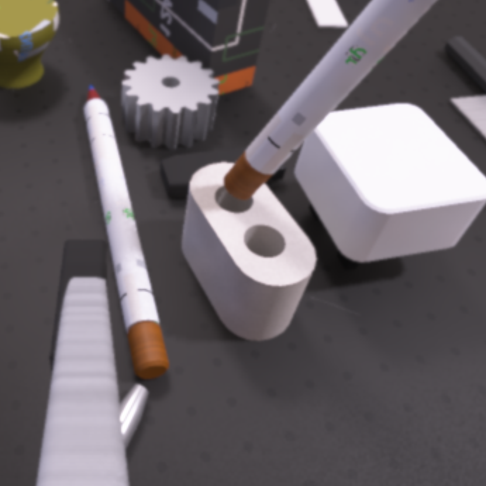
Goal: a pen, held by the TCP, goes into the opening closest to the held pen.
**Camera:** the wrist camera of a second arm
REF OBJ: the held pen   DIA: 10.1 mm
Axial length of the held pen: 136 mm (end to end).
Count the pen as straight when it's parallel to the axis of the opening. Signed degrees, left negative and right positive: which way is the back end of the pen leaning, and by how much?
+21.5°

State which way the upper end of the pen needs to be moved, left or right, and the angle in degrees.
Left, 21.5 degrees

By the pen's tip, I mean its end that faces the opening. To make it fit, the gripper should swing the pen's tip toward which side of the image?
Right

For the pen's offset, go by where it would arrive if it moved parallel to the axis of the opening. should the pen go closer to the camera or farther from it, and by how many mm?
closer to the camera, 0.9 mm

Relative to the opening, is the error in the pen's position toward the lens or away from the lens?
Away from the lens

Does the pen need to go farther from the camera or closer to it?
Closer to the camera, by 0.9 mm.
